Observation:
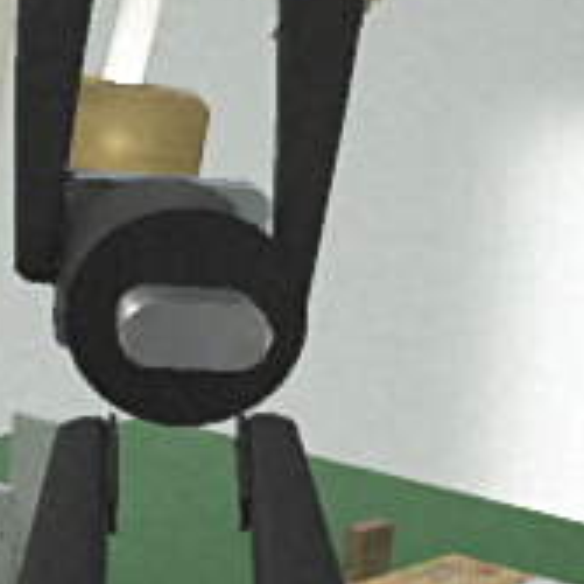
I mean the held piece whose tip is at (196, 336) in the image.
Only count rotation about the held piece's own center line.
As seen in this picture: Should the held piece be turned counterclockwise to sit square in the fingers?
no
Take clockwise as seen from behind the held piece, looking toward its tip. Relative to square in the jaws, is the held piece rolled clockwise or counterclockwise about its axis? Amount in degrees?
clockwise, 6.2°
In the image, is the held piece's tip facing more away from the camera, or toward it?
toward
